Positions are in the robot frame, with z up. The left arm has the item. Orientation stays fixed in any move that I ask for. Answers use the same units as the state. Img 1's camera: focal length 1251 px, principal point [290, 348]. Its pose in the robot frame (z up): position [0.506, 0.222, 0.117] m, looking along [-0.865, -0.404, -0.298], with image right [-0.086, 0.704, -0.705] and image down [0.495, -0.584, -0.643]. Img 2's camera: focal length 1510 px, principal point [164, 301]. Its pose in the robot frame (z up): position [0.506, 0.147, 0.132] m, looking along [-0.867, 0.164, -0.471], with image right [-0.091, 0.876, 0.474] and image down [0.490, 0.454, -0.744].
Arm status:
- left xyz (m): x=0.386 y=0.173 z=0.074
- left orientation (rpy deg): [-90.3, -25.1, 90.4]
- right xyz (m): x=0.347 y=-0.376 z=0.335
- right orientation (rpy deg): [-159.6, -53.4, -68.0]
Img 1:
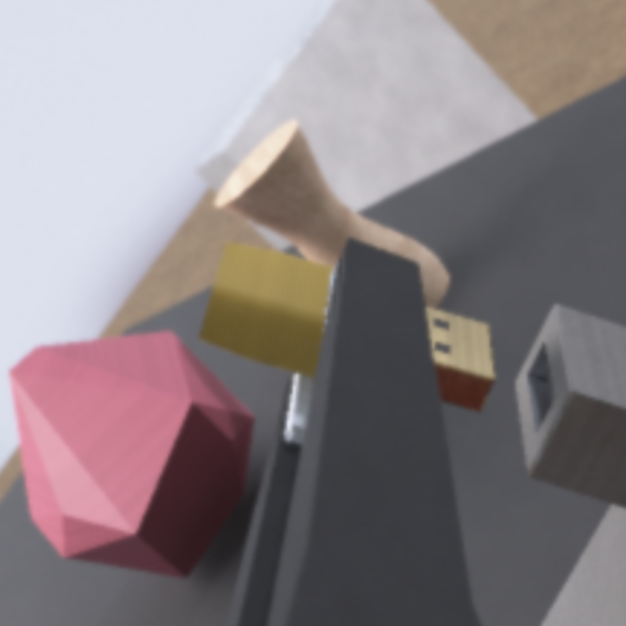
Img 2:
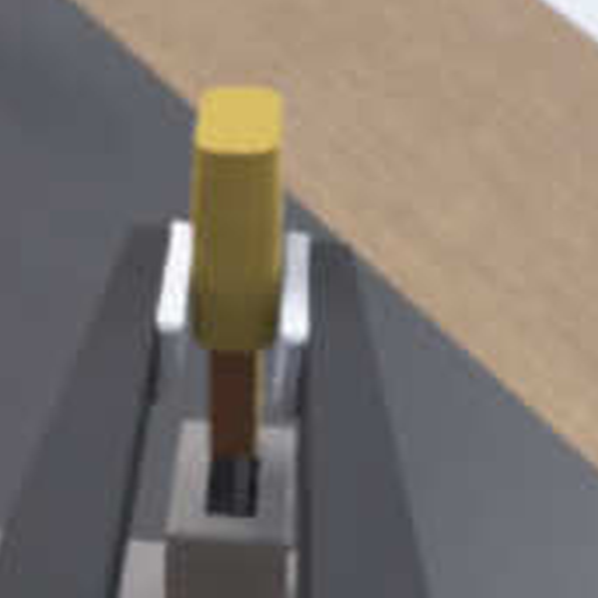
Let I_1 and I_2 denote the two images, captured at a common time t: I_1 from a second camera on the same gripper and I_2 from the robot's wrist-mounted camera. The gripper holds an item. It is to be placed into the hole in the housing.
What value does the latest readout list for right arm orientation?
[-159.6, -53.4, -68.0]
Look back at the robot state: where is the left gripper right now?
x=0.386 y=0.173 z=0.074
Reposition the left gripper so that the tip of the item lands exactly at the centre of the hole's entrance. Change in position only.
x=0.000 y=0.003 z=-0.006
